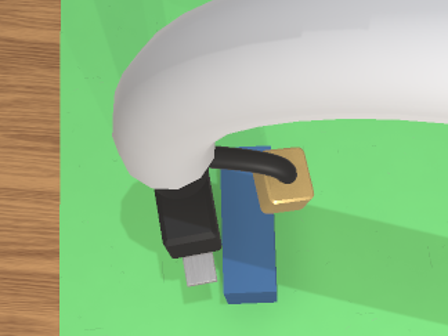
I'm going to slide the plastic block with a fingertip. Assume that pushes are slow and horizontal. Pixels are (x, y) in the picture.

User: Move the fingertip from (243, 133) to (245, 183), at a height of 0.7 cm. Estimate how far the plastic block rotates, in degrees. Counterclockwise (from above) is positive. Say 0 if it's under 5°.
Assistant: 0
